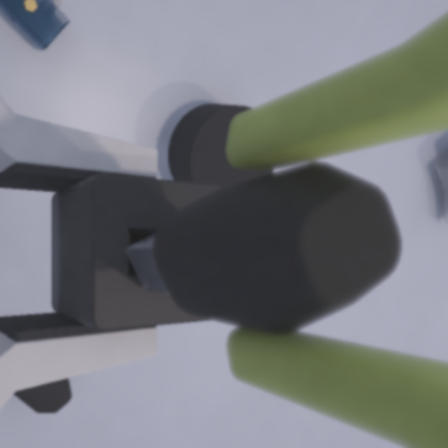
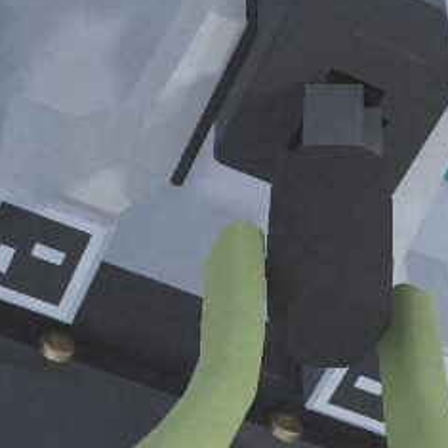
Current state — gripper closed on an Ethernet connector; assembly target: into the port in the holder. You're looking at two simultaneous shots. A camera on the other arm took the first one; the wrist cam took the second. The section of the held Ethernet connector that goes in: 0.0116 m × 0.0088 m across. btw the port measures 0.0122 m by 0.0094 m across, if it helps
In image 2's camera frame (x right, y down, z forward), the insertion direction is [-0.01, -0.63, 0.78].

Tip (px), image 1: x=166, y=251
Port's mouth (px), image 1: x=165, y=252
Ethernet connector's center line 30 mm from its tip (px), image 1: x=302, y=246
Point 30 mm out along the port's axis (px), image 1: x=317, y=252
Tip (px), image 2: x=334, y=124
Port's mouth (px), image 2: x=335, y=120
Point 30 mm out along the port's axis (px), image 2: x=344, y=272
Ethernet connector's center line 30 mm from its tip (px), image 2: x=329, y=292
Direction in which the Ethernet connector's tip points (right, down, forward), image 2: [0.04, -0.68, 0.74]
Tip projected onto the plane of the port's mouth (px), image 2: x=334, y=121
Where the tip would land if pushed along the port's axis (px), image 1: x=164, y=251
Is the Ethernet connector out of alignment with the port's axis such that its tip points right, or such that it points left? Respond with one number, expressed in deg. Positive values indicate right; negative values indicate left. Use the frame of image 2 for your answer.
+3
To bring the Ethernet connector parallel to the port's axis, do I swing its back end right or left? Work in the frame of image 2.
Right
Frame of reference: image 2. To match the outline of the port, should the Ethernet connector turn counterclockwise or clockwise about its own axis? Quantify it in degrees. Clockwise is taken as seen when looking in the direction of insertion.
Clockwise, 27°
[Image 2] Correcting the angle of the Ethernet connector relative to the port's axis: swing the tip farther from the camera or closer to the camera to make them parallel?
Farther
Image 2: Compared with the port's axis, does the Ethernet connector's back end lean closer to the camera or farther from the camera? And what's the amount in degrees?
Farther, 4°
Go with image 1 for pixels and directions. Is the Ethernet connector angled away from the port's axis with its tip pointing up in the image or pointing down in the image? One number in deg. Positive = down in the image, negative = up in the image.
+1
